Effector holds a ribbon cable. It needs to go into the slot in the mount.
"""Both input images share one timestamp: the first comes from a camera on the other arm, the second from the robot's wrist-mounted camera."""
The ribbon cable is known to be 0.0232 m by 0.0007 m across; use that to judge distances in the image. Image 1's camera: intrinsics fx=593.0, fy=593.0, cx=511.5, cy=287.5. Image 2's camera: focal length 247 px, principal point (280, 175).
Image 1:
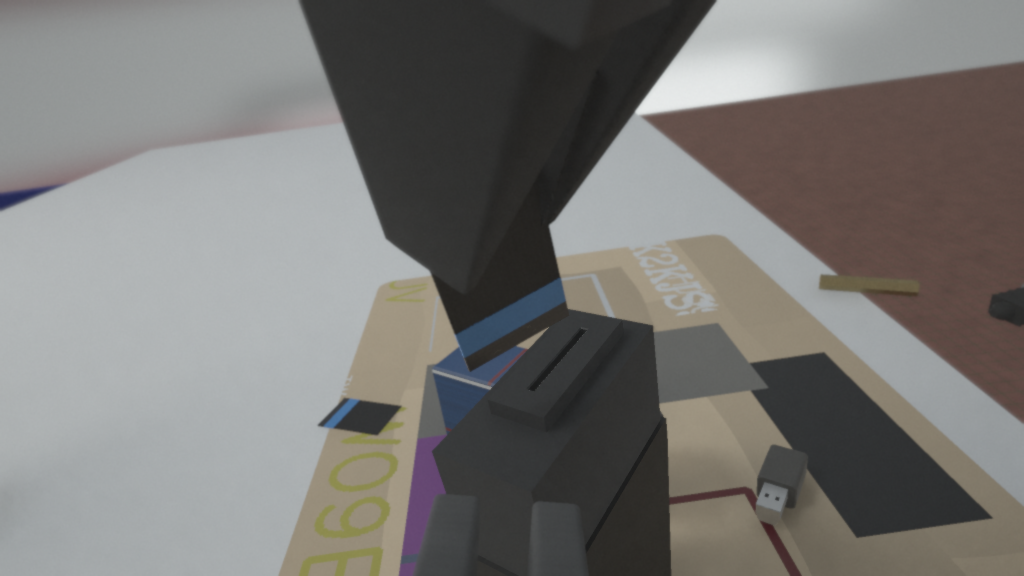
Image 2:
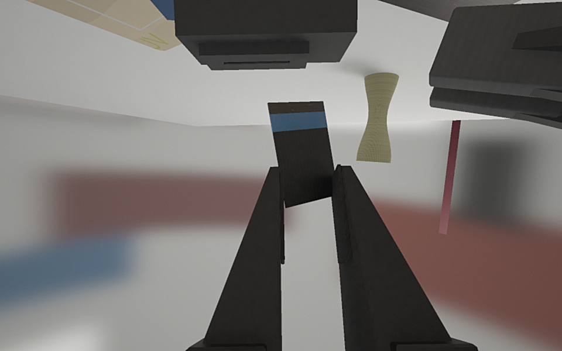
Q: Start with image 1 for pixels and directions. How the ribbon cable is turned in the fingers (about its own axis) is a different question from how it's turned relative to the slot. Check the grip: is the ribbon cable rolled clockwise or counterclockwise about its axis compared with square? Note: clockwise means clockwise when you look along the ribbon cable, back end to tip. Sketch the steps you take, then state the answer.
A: Across its tip, its midline runs from (470, 370) to (567, 315)
Square in the fingers, that would run from (488, 383) to (548, 305)
So it's rolled about 27° clockwise
So: clockwise

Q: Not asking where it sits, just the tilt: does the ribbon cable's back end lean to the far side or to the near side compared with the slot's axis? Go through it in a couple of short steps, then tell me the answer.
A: Tip at (520, 342)
20 mm back along its center line: (496, 262)
If it were straight, that would be at (500, 252)
The difference has a component of 7.6 px to the near side
At about 2.46 px/mm, that's 7.6 / 2.46 = 3.1 mm
Its back end leans asin(3.1 / 20) = 9° that way, so its tip points to the far side
So: near side

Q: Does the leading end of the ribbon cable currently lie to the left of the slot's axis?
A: yes

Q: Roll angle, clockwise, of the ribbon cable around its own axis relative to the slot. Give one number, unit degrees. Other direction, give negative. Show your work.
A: Across its tip, its midline runs from (470, 370) to (567, 315)
Matched to the slot, that would run from (488, 383) to (547, 305)
So it's rolled about 28° clockwise
So: 28

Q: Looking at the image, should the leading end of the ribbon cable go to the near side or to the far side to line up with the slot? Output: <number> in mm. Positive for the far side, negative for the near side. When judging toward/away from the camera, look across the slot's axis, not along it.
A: 12.4

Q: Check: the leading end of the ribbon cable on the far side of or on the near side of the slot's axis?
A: near side

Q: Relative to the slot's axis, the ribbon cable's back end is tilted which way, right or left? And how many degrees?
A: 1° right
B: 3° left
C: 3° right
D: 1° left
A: B

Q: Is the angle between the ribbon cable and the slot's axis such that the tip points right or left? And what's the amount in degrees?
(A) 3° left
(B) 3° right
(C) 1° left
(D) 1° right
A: B

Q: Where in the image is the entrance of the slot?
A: (559, 357)

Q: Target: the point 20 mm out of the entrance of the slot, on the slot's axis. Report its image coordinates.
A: (545, 281)

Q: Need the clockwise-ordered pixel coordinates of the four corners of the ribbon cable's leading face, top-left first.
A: (469, 369), (566, 314), (568, 315), (471, 371)

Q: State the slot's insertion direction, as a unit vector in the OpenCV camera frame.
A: [0.18, 0.85, 0.49]

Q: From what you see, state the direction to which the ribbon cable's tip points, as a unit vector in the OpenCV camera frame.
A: [0.22, 0.76, 0.61]

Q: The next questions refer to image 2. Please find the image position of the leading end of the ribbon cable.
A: (296, 102)

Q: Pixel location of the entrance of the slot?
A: (256, 62)

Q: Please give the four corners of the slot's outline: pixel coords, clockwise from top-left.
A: (222, 62), (289, 61), (289, 62), (223, 64)

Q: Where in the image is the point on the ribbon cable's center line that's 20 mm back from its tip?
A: (306, 157)

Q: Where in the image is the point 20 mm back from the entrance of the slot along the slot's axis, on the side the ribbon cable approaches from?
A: (257, 118)

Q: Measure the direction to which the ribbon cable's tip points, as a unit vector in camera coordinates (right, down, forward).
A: [-0.17, -0.99, -0.02]

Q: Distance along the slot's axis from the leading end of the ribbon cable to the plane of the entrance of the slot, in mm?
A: 14.6 mm

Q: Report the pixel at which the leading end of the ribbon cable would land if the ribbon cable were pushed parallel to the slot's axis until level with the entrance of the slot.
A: (296, 60)

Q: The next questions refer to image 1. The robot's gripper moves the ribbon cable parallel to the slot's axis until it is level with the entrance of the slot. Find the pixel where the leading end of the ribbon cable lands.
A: (532, 398)
